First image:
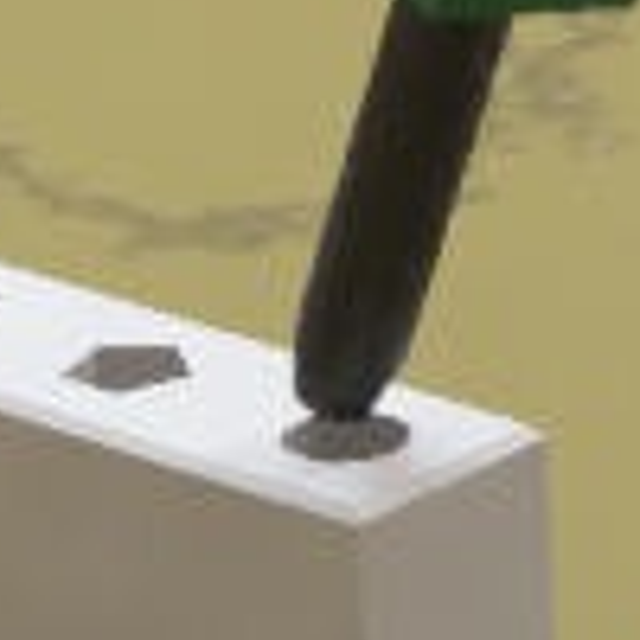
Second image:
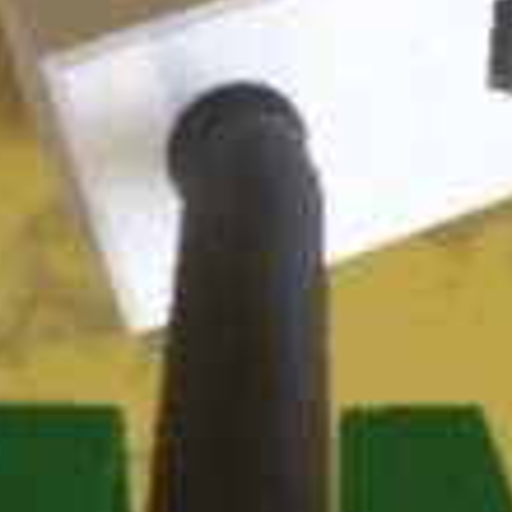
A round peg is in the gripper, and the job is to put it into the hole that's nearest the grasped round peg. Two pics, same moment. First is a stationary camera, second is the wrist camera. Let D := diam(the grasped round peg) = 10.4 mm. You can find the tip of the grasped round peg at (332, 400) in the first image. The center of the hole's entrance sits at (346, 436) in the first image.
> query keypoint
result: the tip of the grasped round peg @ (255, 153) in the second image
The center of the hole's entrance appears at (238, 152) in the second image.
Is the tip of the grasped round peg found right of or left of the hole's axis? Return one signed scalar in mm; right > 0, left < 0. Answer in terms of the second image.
0
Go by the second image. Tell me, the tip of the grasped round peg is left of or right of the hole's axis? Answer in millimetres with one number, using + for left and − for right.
0
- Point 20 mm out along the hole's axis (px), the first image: (333, 223)
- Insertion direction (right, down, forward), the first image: [0.04, 0.90, 0.43]
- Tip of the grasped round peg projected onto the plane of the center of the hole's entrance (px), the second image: (243, 139)
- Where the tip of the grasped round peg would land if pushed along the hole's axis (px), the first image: (334, 437)
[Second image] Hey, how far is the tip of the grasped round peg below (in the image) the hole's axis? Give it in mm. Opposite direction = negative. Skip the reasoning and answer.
-1
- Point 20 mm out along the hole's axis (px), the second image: (314, 243)
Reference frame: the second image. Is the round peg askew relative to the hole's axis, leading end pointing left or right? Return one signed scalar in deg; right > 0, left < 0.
16.4
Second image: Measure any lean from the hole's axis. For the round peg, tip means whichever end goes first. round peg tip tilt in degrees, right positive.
16.4
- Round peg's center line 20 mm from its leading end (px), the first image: (391, 207)
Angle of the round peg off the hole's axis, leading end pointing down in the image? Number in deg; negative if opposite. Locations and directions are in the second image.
-10.9
